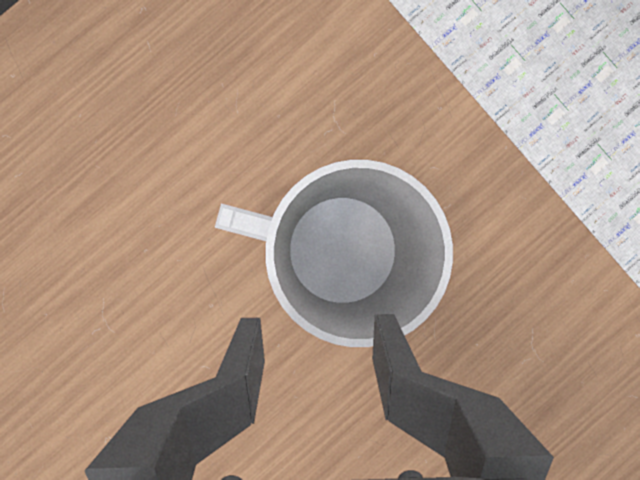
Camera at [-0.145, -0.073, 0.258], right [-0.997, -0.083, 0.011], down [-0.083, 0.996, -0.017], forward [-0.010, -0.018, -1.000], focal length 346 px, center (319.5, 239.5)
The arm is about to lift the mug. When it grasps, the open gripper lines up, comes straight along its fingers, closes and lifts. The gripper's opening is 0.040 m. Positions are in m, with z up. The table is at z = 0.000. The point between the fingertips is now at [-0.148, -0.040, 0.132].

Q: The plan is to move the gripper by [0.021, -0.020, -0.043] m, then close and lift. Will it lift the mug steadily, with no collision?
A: Yes.
